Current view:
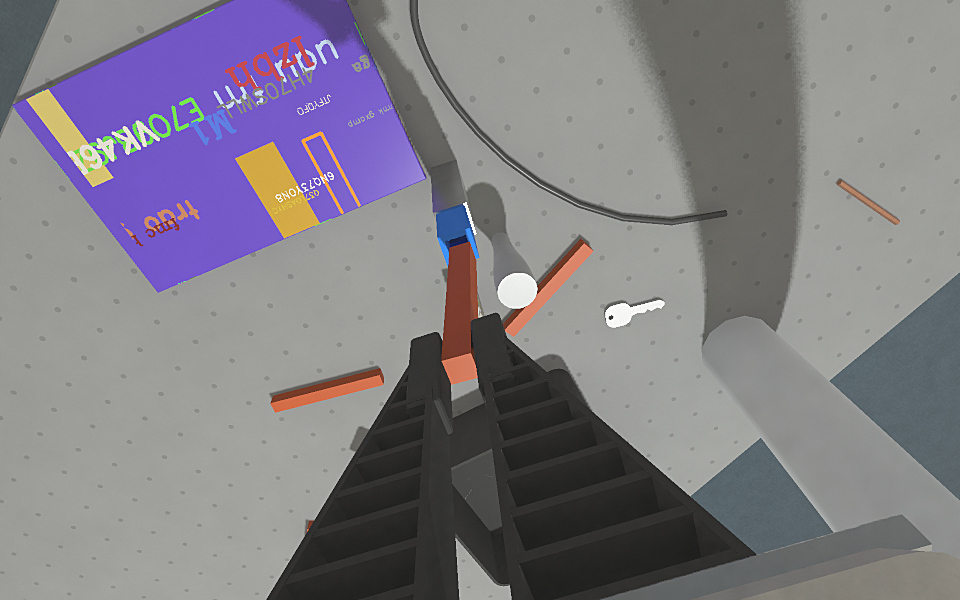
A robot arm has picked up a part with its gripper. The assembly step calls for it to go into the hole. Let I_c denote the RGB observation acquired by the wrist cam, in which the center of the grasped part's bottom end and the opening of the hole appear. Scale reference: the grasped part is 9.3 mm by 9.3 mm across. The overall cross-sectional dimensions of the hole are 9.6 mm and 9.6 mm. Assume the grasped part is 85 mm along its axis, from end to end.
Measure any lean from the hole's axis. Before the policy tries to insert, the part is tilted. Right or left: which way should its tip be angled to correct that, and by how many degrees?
Left, 4.3 degrees
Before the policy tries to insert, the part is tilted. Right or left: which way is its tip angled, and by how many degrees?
Right, 4.3 degrees
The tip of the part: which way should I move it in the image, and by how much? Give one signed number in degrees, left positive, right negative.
4.3°
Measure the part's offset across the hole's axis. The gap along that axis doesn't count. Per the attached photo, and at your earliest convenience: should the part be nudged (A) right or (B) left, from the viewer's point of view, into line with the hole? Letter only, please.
B
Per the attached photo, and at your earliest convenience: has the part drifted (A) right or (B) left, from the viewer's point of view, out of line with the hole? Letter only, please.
A
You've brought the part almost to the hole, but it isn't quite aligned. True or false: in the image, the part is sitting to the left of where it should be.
False
